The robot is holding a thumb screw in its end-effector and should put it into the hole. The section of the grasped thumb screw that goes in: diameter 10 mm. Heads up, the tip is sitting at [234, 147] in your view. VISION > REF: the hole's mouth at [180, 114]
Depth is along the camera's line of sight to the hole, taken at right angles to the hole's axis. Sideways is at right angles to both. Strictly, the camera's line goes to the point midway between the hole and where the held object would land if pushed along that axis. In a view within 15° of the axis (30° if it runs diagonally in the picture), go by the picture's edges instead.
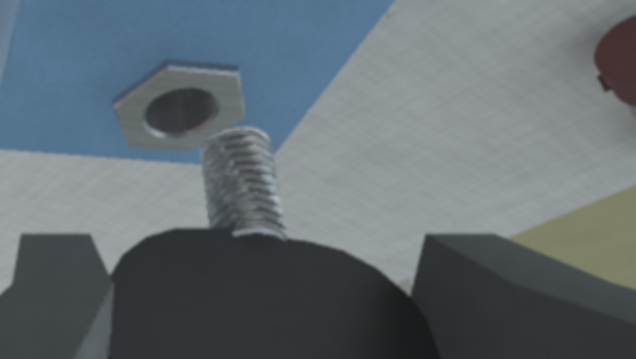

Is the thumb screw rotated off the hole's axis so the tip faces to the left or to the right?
right
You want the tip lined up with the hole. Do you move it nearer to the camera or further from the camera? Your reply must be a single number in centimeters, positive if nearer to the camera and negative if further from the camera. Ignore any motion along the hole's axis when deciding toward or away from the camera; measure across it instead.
-0.36
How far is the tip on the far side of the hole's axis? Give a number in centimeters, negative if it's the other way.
-0.36
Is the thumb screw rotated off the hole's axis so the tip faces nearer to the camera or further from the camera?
further
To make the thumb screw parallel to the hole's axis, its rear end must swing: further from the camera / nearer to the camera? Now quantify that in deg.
4.2° further
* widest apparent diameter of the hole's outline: 72 px
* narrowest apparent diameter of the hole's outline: 43 px
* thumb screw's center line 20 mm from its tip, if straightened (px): [261, 266]
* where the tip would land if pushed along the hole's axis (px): [221, 88]
